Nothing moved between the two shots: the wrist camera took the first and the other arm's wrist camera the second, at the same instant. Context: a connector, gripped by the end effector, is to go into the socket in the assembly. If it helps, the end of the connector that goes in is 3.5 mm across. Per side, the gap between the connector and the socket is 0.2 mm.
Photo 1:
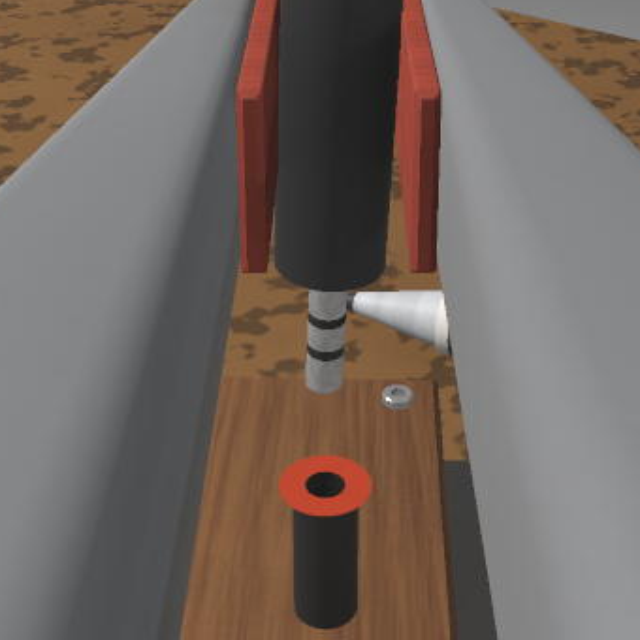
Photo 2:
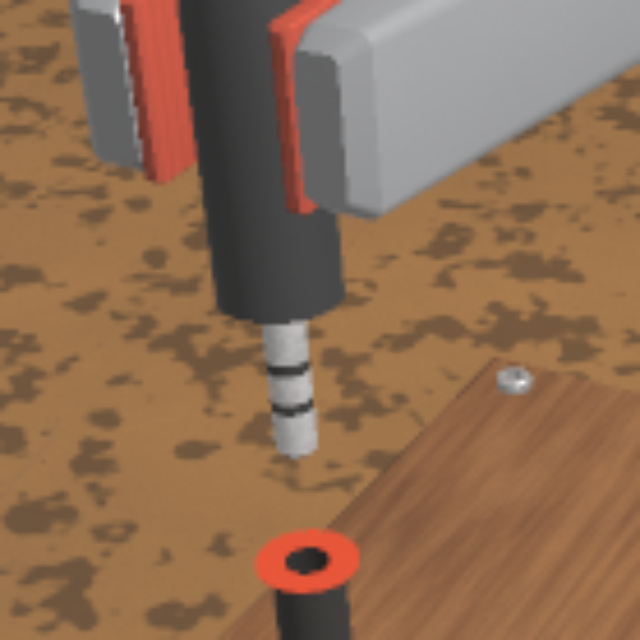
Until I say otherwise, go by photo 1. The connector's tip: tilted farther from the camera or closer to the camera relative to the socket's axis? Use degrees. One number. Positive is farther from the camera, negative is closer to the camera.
+3
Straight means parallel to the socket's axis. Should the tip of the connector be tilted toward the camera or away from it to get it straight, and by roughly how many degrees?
Toward the camera, 3°
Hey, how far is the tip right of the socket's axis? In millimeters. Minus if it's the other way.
-0.1
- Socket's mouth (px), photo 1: (325, 485)
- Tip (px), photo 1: (323, 386)
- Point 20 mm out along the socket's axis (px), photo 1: (324, 308)
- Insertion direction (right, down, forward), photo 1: [0.00, 0.94, 0.34]
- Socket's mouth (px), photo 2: (307, 560)
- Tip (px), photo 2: (297, 451)
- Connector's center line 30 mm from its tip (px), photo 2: (258, 99)
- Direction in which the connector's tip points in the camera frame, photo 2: [-0.01, 0.83, 0.56]
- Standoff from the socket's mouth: 11.5 mm
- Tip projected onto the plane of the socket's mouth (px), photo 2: (308, 561)
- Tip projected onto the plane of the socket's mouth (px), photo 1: (324, 485)
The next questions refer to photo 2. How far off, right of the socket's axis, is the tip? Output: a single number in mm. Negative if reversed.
+0.1
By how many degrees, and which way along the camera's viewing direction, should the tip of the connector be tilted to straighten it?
4° away from the camera
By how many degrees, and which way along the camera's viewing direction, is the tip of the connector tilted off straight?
4° toward the camera
